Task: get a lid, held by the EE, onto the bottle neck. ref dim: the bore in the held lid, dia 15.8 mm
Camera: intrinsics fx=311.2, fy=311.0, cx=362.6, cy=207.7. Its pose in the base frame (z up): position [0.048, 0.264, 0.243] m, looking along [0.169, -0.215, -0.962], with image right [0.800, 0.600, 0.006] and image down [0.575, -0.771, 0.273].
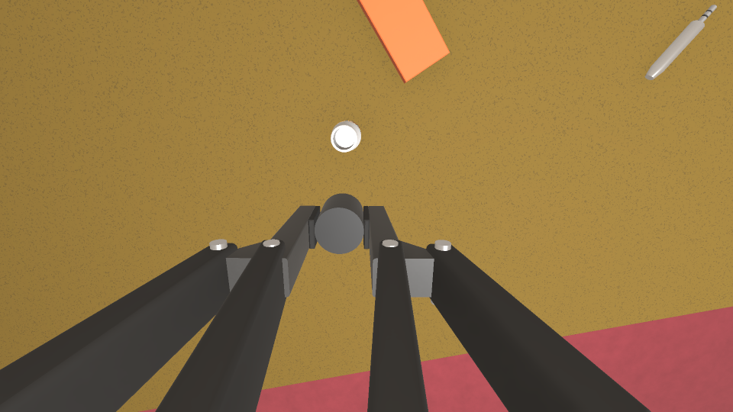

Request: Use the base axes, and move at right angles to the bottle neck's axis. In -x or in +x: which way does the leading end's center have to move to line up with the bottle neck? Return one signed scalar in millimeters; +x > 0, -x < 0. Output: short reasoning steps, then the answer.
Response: Move right ≈ -0.6 mm, along [0.80, 0.60, 0.00]
Move down in the image ≈ -32.2 mm, along [0.60, -0.80, 0.00]
x: -0.6 × 0.8 + -32.2 × 0.6 = -19.8 mm
=> -19.8
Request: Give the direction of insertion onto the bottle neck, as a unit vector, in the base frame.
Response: [0.00, 0.00, -1.00]
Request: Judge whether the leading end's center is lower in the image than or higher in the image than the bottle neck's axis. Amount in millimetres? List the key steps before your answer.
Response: Leading end at (342, 213), bottle neck at (343, 138)
Gap along the axis ≈ 32.0 mm
Pushed straight on, it lands at (345, 196)
Its miss has a component of 58.0 px down in the image
Scale that way ≈ 1.8 px/mm
Offset = 58.0 / 1.8 = 32.2 mm
=> Lower, 32.2 mm
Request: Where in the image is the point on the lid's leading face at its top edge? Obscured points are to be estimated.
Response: (342, 193)
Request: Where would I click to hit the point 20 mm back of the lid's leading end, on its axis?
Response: (339, 227)
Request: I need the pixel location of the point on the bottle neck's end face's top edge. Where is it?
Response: (343, 125)
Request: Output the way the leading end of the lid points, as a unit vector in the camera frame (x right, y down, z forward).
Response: [-0.01, -0.27, 0.96]
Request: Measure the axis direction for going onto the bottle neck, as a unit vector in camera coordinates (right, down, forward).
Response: [-0.01, -0.27, 0.96]
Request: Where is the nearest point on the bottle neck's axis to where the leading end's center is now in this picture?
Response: (340, 143)
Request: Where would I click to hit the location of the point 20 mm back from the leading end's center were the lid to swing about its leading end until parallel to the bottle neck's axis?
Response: (339, 227)
